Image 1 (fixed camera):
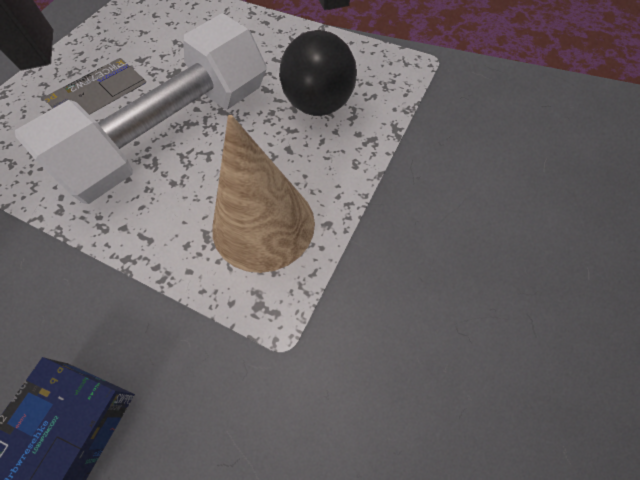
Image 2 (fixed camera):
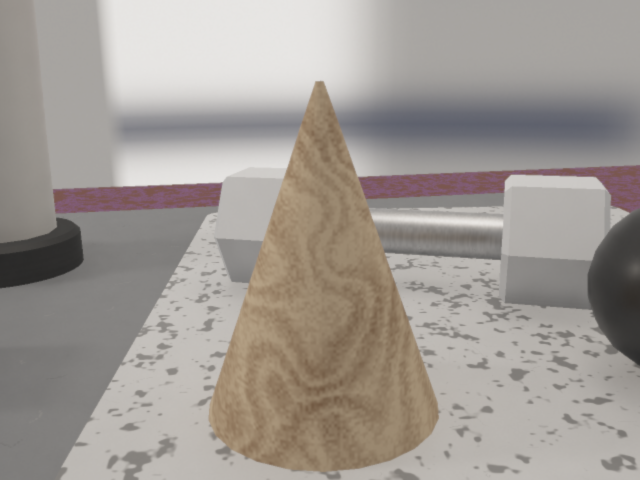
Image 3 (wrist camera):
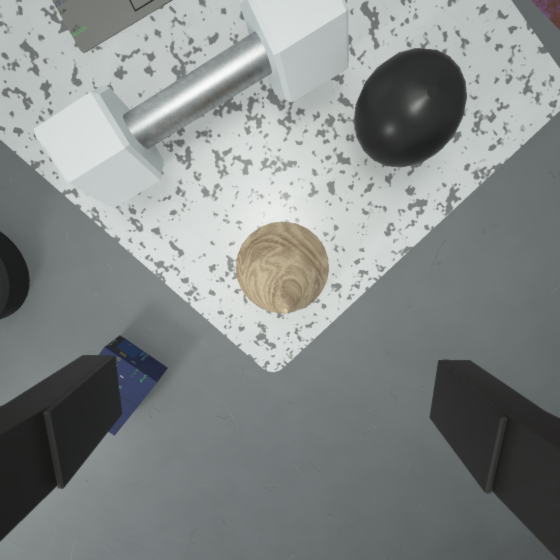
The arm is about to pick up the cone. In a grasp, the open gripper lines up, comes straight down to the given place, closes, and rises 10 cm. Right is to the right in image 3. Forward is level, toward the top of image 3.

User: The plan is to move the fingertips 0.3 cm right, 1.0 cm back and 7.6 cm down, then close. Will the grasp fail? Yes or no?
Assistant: Yes

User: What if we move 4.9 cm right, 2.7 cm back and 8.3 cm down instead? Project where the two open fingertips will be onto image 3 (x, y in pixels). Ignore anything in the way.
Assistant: (277, 346) and (437, 348)

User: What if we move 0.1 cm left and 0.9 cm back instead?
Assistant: (119, 409) and (426, 413)
